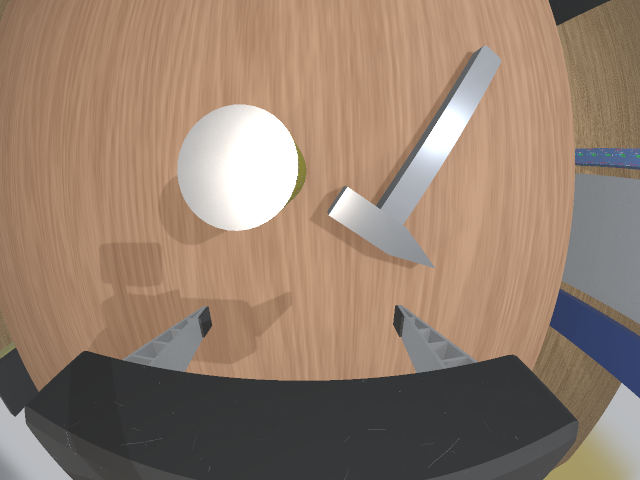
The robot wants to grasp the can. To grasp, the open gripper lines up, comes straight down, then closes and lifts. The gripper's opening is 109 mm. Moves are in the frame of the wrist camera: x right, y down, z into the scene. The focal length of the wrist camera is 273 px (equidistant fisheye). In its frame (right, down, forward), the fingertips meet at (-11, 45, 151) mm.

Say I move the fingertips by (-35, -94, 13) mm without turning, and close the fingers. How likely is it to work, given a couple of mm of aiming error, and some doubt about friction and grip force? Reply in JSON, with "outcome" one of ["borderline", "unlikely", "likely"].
{"outcome": "likely"}

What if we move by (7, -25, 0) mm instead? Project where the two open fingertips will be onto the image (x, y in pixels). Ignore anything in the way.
(219, 276) and (407, 273)

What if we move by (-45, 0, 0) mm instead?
(150, 309) and (316, 316)
